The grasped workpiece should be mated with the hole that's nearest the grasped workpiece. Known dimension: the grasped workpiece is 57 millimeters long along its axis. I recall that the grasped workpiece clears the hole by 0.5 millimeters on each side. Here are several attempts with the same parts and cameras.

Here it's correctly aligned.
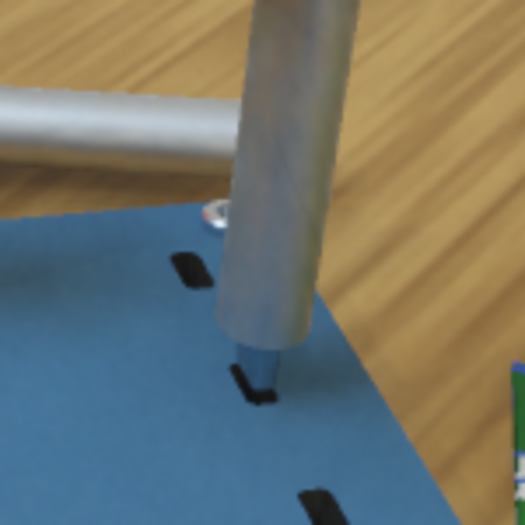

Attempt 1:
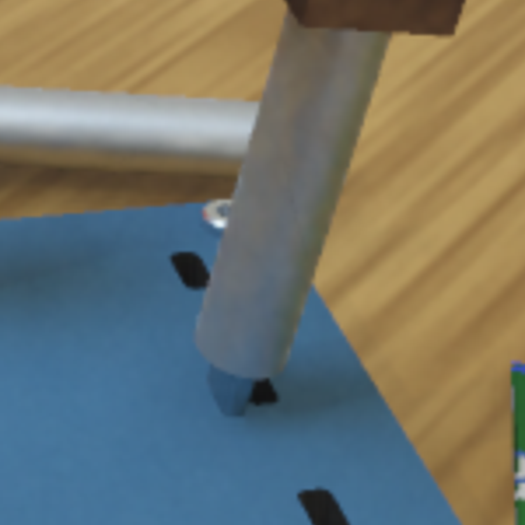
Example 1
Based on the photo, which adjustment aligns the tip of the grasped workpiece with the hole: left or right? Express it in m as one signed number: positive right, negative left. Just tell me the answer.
0.003

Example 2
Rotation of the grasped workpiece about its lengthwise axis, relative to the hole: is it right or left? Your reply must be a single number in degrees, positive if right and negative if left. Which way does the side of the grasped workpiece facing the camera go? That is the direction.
-0.9
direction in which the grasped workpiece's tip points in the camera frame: [-0.15, 0.74, 0.66]
